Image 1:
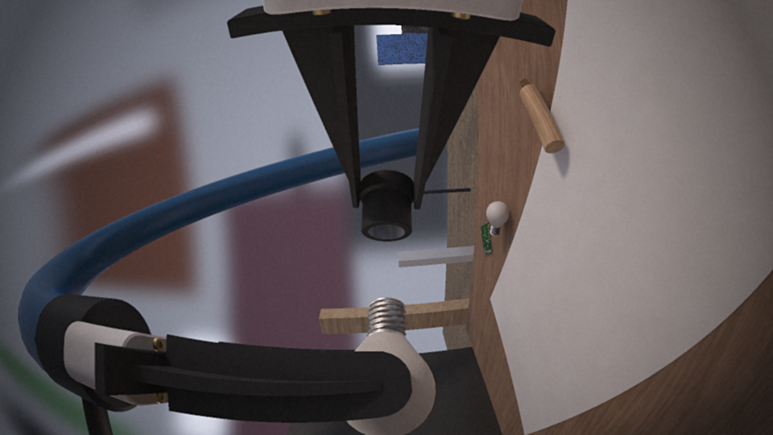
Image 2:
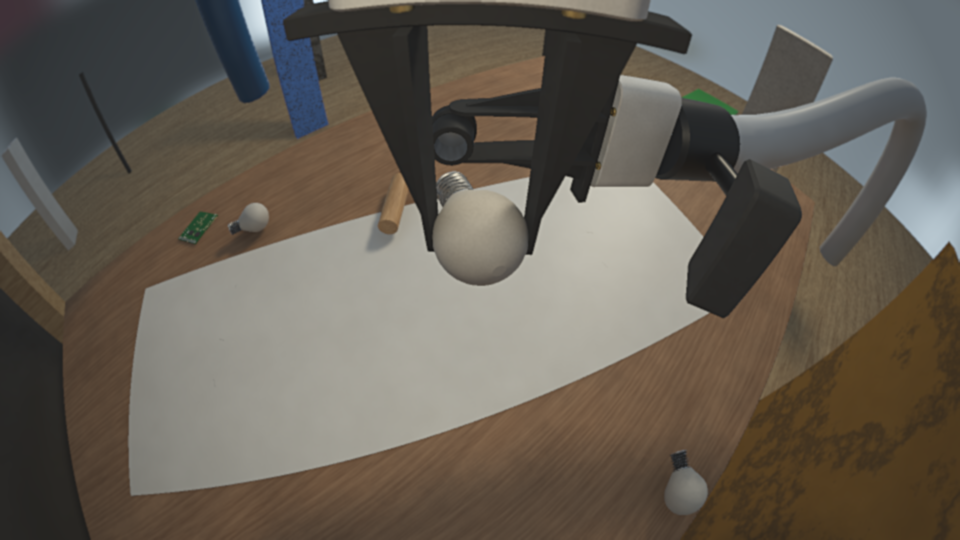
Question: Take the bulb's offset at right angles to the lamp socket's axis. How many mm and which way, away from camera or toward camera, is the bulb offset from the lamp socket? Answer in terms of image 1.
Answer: 2 mm toward the camera.
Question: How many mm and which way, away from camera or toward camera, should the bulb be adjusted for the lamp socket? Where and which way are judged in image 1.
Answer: 2 mm away from the camera.
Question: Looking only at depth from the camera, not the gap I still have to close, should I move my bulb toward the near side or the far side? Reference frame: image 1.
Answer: Toward the far side.
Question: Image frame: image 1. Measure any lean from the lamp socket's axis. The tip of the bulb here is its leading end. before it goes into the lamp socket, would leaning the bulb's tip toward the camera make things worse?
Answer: no
